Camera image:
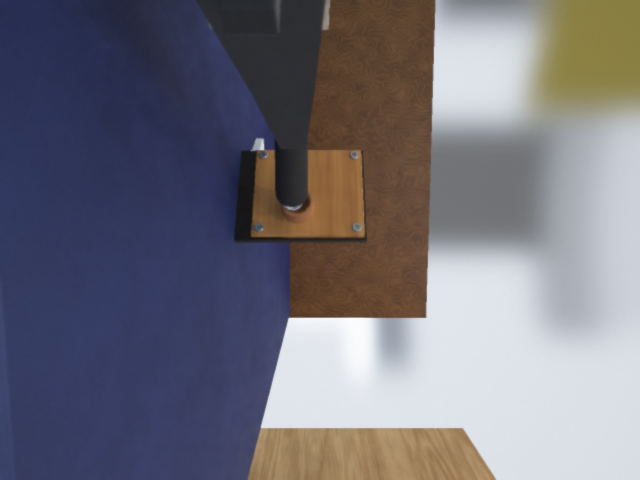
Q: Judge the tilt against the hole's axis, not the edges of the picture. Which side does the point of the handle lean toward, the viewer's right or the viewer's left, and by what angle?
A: The viewer's left, 3.4°
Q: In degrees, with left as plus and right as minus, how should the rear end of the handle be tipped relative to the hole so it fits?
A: +3.4°
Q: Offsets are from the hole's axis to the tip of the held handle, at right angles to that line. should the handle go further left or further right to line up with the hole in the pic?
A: further right
